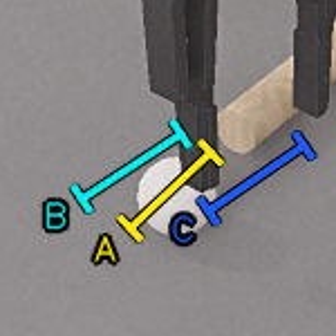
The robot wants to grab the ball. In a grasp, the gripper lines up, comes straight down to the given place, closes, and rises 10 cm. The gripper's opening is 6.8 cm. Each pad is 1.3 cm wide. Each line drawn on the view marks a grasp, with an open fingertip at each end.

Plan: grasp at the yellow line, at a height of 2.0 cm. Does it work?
Yes
